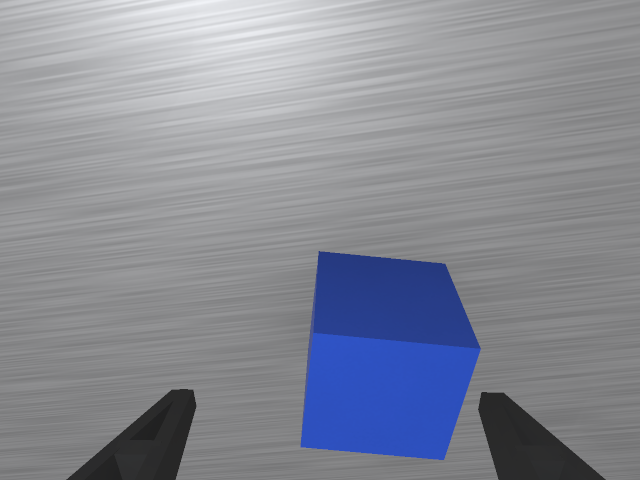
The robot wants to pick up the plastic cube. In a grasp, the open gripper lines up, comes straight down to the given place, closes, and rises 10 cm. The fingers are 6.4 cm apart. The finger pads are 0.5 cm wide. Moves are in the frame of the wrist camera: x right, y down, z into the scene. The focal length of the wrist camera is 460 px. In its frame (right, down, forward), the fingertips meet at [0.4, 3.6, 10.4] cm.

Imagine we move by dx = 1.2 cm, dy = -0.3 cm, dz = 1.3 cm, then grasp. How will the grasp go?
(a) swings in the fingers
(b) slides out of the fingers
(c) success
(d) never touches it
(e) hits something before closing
c

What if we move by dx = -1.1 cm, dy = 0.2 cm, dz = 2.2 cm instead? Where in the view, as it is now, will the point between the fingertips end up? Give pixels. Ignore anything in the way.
[291, 379]

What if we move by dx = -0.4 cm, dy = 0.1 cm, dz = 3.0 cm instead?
[316, 367]

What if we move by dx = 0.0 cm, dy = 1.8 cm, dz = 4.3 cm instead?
[331, 410]

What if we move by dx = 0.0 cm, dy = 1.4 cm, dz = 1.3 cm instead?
[334, 438]
